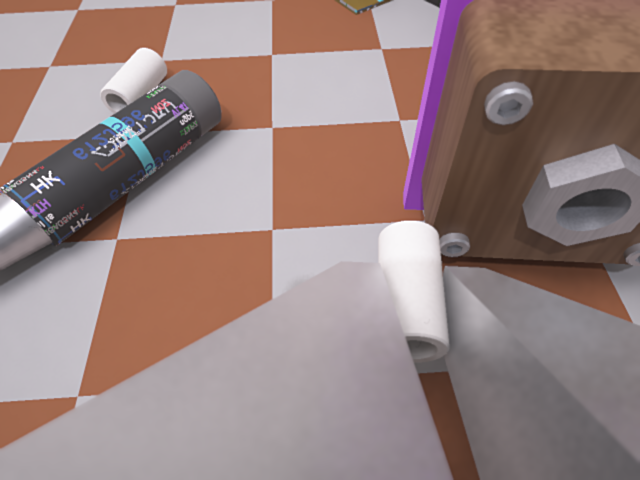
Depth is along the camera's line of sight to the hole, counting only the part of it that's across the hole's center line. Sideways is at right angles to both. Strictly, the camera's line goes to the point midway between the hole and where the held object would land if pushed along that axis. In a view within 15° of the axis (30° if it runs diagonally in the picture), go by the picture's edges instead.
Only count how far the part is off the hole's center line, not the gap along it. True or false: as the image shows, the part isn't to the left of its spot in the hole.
False

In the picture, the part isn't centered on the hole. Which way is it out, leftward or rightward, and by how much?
Leftward, 32.7 mm

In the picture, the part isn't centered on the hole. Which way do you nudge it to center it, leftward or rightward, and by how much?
Rightward, 32.7 mm
